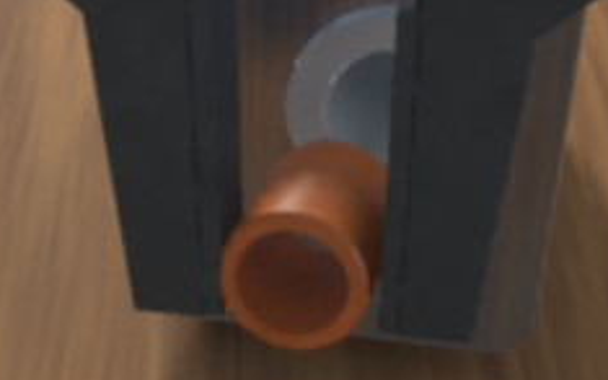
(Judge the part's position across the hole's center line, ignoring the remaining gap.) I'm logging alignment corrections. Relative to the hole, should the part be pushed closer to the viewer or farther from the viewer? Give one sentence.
It should be pushed closer to the viewer.
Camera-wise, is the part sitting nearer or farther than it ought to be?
farther
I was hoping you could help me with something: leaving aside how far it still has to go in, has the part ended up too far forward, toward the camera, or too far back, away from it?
back
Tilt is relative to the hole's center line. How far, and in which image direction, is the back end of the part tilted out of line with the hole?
6° to the left
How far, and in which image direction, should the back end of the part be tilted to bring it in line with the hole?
6° to the right
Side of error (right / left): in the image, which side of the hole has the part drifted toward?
Left
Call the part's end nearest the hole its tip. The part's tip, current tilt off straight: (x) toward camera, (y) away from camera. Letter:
y
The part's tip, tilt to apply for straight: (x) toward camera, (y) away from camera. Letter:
x
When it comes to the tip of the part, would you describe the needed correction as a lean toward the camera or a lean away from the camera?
Toward
